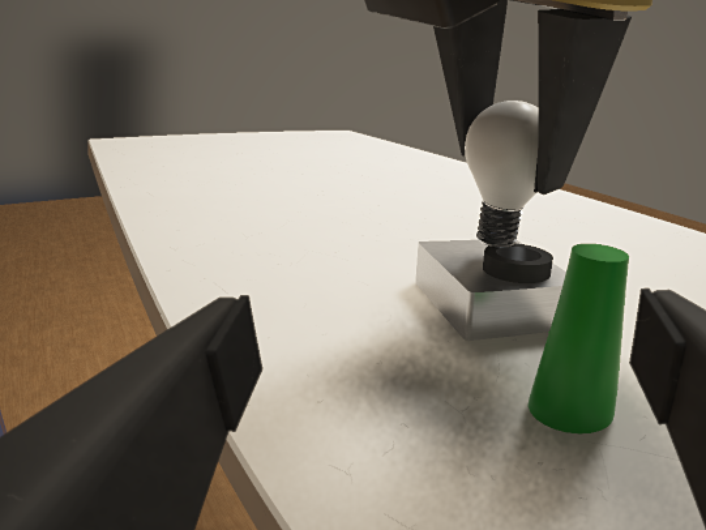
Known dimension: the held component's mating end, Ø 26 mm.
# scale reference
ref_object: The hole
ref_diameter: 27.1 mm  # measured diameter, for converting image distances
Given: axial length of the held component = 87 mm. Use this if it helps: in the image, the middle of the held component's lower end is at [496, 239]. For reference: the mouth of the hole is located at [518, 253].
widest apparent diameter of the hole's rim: 45 px
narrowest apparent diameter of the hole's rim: 14 px
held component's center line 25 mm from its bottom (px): [503, 202]
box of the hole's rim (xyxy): [496, 246, 541, 261]
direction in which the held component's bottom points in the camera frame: [-0.14, 0.92, 0.38]
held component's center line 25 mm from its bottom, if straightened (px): [500, 200]
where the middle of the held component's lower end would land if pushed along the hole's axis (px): [495, 242]

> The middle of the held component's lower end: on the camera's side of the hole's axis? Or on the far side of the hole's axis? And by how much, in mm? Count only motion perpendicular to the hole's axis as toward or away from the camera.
Can't tell exactly from this view: probably between 11 mm to the far side and 23 mm to the far side. A closer look or another angle would help.

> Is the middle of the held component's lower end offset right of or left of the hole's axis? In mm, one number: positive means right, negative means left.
-15

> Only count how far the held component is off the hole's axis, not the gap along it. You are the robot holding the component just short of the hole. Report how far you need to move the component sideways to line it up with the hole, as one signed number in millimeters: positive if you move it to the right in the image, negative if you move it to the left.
+15 mm

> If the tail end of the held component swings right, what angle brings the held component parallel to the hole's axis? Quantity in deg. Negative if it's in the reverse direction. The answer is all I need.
-4

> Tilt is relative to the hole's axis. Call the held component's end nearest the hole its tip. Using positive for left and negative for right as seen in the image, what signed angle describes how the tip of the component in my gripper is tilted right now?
4°

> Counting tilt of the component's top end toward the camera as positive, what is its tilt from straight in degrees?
8°

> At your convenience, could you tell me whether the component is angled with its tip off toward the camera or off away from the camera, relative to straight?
Away
